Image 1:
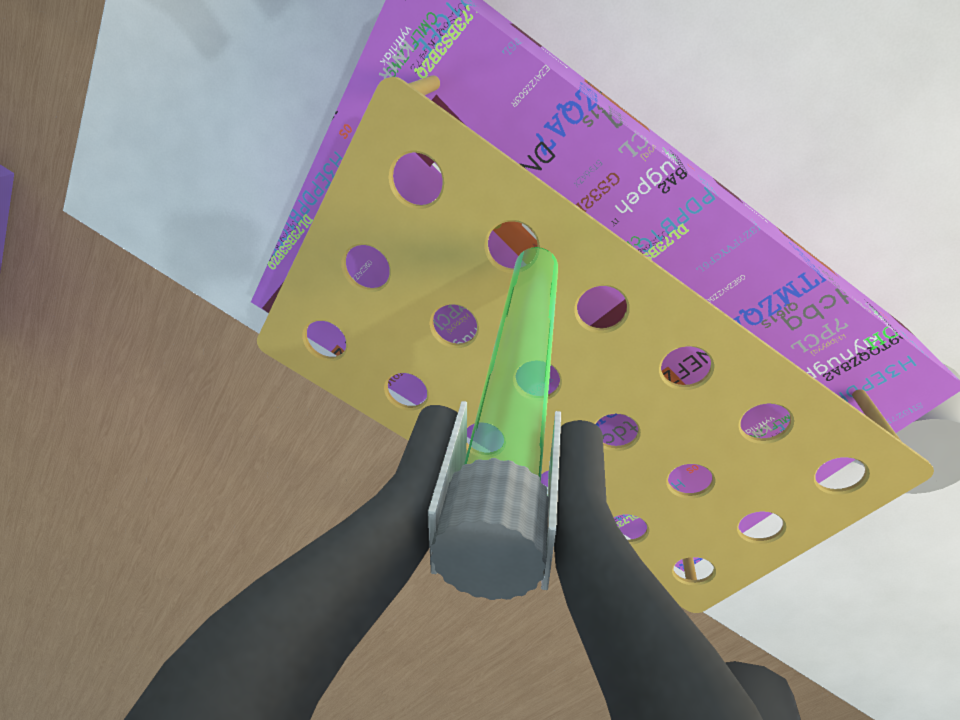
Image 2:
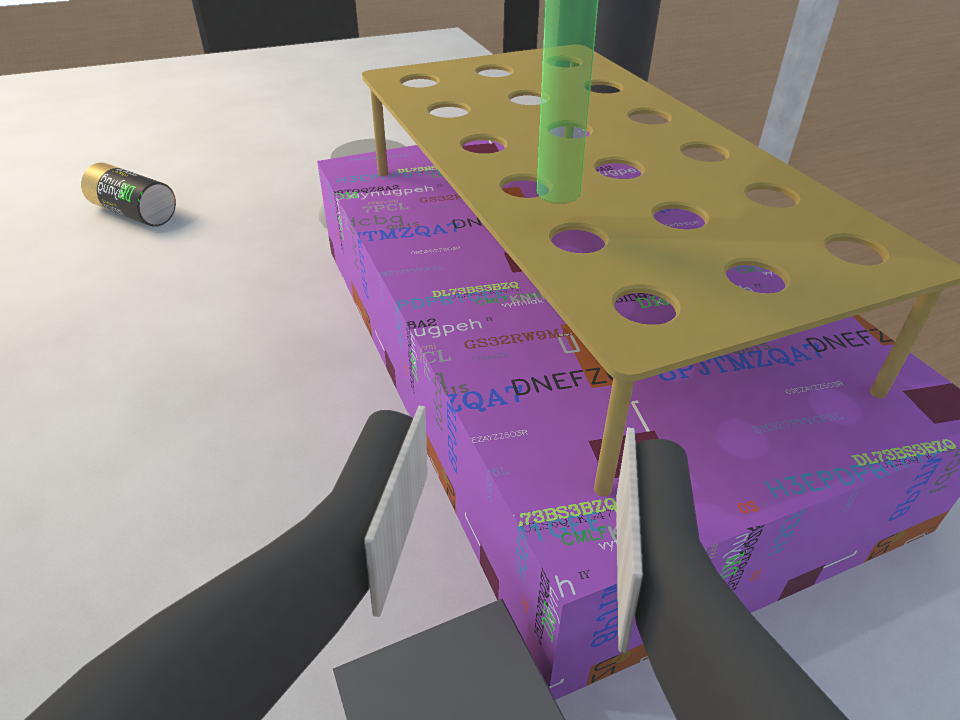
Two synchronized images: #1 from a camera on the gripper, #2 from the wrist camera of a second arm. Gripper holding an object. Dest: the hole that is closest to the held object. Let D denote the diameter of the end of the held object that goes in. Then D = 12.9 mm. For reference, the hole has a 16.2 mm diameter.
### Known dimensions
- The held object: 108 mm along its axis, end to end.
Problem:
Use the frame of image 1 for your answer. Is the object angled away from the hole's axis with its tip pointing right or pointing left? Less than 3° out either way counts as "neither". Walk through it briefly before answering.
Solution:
Tip at (536, 266)
50 mm back along its center line: (522, 349)
If it were straight, that would be at (517, 348)
The difference has a component of 5.0 px right
At about 4.44 px/mm, that's 5.0 / 4.44 = 1.1 mm
Its back end leans asin(1.1 / 50) = 1° that way, so its tip points left
Final answer: neither
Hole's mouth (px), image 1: (511, 247)
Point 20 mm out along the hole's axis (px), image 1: (503, 271)
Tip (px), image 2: (558, 194)
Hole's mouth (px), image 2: (578, 237)
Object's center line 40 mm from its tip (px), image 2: (568, 51)
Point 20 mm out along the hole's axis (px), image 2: (585, 174)
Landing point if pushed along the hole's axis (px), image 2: (555, 225)
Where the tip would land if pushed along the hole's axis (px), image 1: (539, 254)
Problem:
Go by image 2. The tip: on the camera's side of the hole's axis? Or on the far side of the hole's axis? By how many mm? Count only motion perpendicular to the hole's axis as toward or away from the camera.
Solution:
Far side, 5.5 mm
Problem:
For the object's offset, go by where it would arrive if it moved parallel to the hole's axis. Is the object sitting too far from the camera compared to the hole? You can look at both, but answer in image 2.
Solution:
Yes
